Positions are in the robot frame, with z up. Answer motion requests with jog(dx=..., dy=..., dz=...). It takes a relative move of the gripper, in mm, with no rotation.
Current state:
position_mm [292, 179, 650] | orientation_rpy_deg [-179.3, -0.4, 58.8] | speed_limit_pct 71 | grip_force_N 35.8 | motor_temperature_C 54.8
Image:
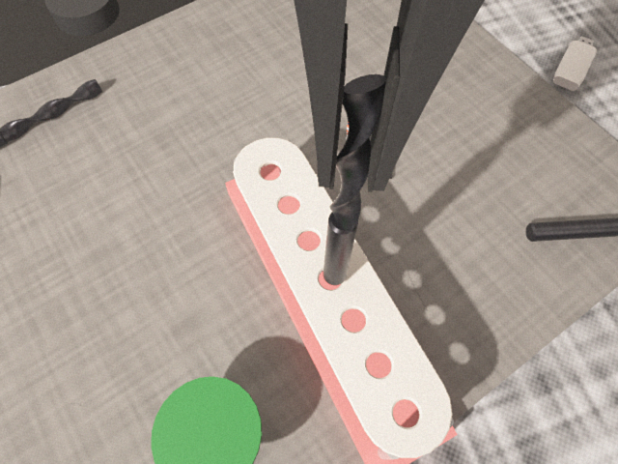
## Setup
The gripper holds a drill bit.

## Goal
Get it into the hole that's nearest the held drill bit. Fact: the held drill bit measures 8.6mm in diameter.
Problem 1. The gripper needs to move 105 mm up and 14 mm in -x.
jog(dx=-14, dy=0, dz=105)
